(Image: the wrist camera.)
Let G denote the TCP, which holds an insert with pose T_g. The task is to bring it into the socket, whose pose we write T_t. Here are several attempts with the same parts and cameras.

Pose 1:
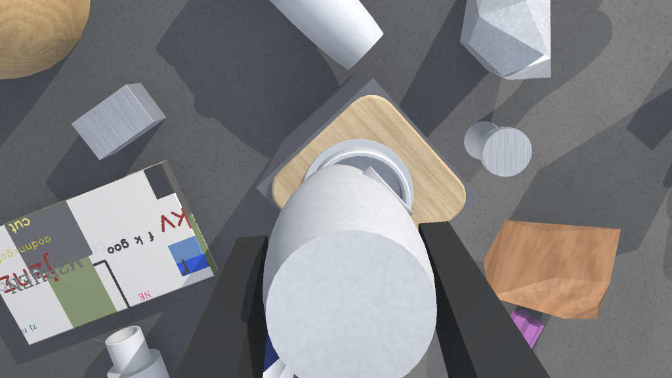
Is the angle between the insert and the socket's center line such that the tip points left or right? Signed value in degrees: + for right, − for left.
-0.1
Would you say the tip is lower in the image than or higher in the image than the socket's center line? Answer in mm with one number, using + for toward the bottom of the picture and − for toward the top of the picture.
-0.1
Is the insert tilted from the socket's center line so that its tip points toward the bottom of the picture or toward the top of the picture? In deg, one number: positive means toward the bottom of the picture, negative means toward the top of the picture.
5.1
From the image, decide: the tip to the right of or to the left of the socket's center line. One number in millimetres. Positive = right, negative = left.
-5.6
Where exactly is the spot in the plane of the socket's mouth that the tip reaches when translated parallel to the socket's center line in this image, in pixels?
(338, 201)
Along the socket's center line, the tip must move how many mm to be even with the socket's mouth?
Unclear when looking along the axis: about 0 to 11 mm. A side view would settle it.

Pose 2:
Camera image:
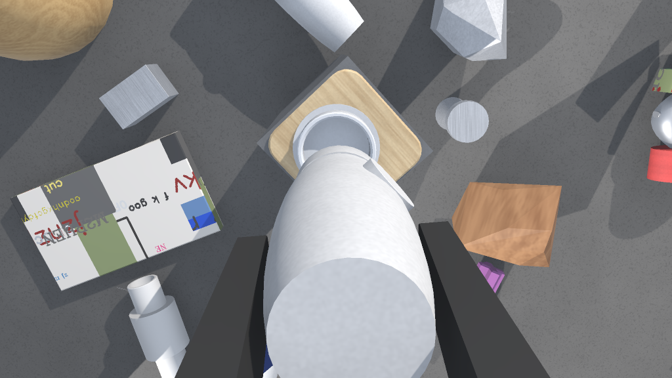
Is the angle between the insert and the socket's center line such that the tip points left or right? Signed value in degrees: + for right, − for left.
0.0
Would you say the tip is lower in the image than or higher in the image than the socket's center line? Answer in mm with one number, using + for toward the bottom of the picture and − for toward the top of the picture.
0.0
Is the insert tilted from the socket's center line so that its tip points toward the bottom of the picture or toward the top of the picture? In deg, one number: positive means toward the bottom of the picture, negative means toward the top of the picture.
0.0
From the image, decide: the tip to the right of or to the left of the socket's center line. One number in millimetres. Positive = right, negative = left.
0.0
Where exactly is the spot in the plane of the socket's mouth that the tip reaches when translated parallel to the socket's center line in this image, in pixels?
(336, 152)
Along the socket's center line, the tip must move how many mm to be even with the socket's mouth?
Unclear when looking along the axis: about 37 to 57 mm. A side view would settle it.

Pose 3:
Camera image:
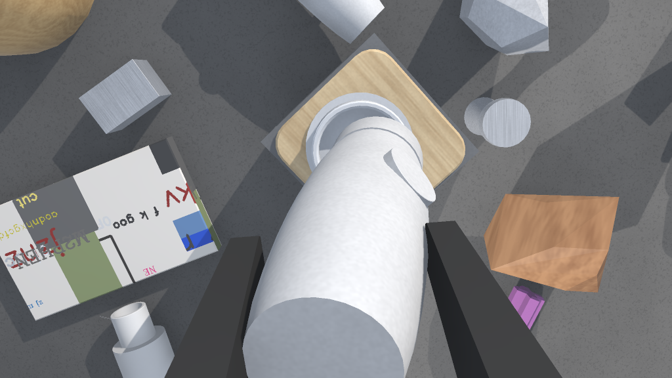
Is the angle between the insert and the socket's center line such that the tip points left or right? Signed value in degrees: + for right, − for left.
9.9
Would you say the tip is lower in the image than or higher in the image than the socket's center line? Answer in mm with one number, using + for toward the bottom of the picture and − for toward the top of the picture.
-0.2
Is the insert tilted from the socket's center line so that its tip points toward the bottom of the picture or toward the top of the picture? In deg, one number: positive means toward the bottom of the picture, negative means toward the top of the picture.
-11.7
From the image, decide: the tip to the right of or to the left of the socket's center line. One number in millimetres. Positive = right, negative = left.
3.2
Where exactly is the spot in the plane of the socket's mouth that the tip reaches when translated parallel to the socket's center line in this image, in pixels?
(372, 150)
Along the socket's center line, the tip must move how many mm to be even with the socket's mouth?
Unclear when looking along the axis: about 3 to 19 mm. A side view would settle it.

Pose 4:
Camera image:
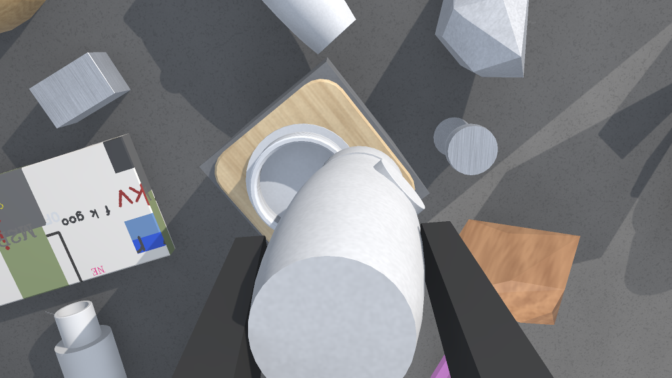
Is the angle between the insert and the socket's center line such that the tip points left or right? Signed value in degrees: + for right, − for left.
5.9
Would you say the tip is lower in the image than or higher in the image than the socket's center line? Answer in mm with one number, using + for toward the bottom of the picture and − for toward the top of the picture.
-0.5
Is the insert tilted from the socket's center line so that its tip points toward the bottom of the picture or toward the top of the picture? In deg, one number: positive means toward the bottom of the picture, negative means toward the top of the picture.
0.2
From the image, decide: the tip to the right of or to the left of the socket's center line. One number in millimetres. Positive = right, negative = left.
15.0
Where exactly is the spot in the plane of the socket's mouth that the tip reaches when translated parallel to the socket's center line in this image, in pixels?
(359, 186)
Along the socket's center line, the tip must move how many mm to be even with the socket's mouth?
Unclear when looking along the axis: about 0 to 7 mm. A side view would settle it.

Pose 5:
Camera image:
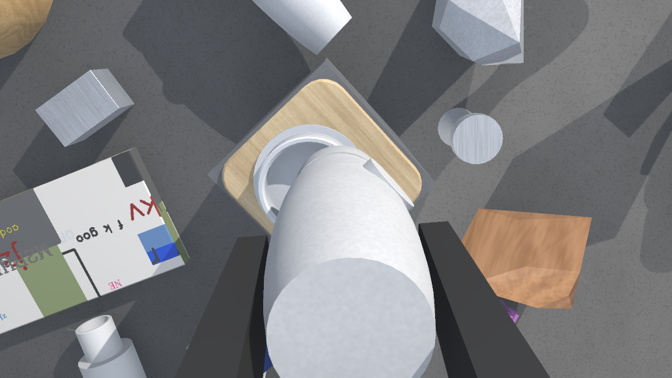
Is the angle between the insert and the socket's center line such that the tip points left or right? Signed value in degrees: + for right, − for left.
0.0
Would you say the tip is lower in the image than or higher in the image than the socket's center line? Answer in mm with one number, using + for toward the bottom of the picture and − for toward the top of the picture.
-1.0
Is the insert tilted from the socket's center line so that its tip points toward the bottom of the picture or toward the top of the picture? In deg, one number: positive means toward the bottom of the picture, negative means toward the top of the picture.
0.0
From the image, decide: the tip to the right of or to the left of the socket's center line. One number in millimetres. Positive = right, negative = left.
7.8
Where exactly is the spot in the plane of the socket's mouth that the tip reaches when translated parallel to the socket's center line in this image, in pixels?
(339, 185)
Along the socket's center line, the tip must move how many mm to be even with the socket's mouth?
Unclear when looking along the axis: about 0 to 8 mm. A side view would settle it.
